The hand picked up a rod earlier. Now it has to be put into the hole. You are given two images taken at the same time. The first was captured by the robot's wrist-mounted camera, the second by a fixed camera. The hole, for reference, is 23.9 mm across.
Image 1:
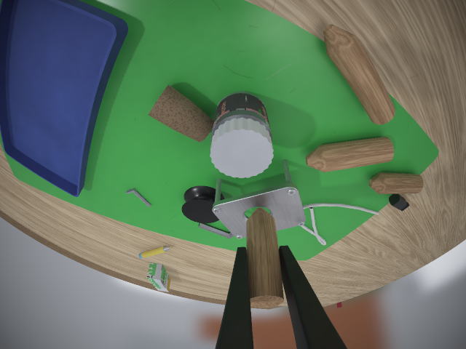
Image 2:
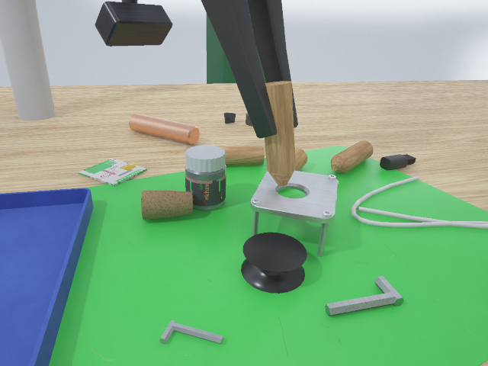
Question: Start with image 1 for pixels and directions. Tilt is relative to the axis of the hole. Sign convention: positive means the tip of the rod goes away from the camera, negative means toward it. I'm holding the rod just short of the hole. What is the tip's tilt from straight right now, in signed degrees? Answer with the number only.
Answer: 9

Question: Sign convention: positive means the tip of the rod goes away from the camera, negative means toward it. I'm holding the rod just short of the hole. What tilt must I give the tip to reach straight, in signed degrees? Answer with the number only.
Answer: -9

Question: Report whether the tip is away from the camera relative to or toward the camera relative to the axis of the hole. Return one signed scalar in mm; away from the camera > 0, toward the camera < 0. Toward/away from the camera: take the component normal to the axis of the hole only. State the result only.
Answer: -10.3

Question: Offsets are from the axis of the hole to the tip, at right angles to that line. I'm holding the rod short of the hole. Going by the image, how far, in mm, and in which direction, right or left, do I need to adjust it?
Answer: 2.2 mm, left

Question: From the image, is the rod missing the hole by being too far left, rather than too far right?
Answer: No
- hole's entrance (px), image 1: [257, 215]
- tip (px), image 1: [259, 210]
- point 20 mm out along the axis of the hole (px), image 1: [258, 235]
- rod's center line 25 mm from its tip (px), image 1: [261, 233]
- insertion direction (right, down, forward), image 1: [0.02, -0.71, 0.71]
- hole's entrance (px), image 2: [292, 190]
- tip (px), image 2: [282, 184]
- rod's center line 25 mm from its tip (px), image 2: [280, 155]
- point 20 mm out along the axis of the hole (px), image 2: [294, 167]
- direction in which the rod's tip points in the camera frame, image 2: [0.11, 0.93, 0.35]
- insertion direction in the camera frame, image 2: [-0.03, 0.90, 0.44]
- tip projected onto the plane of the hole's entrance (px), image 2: [282, 186]
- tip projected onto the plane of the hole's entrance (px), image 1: [259, 209]
